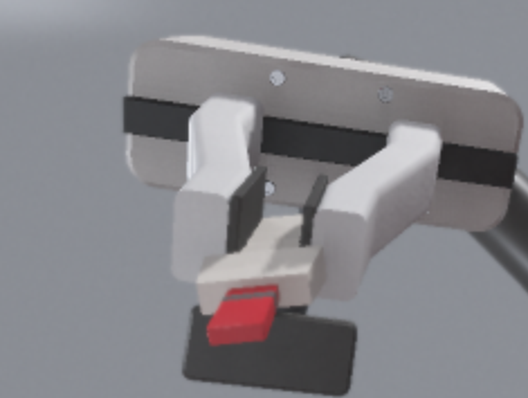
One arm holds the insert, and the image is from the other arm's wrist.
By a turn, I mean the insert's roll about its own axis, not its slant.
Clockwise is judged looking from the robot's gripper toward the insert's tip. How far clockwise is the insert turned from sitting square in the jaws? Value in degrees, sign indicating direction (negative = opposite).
13

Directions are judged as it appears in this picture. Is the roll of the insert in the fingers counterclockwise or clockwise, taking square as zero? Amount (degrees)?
Counterclockwise, 13 degrees
